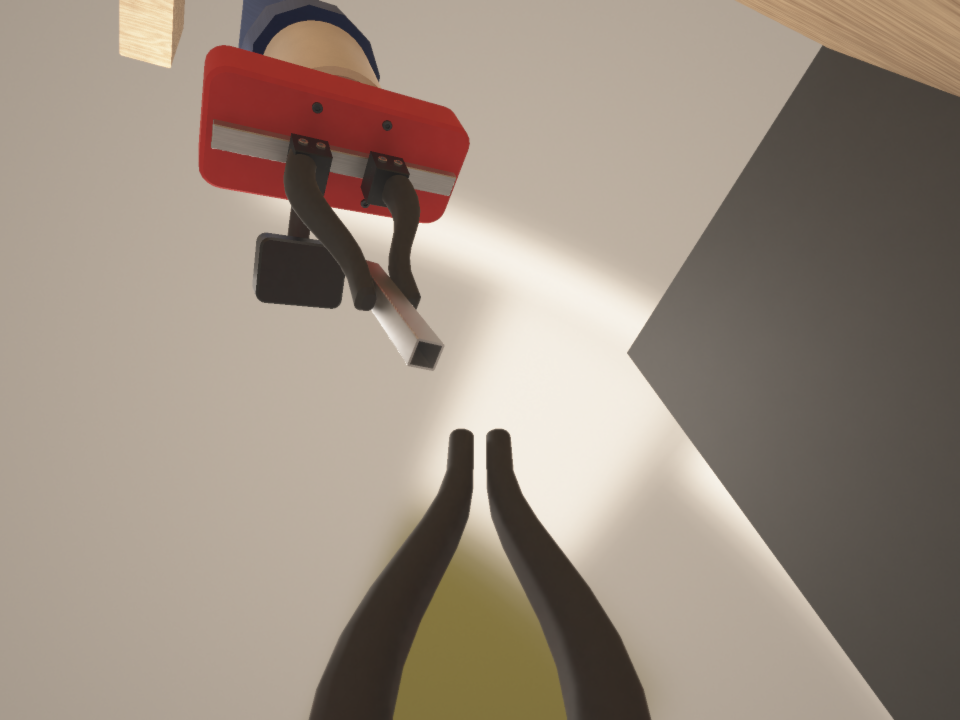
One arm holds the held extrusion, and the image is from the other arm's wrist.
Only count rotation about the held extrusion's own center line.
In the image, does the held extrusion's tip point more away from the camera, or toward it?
Toward

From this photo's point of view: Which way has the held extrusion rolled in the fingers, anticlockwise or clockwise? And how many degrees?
Clockwise, 9 degrees

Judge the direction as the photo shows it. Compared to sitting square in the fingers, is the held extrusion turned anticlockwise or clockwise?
Clockwise

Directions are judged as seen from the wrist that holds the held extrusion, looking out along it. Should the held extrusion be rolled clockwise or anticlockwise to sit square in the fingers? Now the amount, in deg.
Clockwise, 9 degrees

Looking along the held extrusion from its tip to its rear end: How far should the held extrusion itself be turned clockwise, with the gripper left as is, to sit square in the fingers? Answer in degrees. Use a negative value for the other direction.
-9
